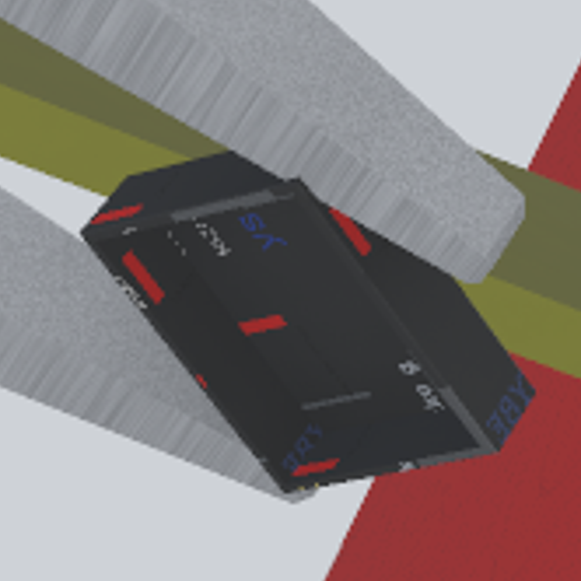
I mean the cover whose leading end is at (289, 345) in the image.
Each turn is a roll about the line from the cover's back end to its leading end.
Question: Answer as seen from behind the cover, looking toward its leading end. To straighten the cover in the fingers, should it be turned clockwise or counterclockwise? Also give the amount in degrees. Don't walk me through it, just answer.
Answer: 30° clockwise
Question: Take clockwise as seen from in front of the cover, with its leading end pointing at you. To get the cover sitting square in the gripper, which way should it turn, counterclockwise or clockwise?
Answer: Counterclockwise
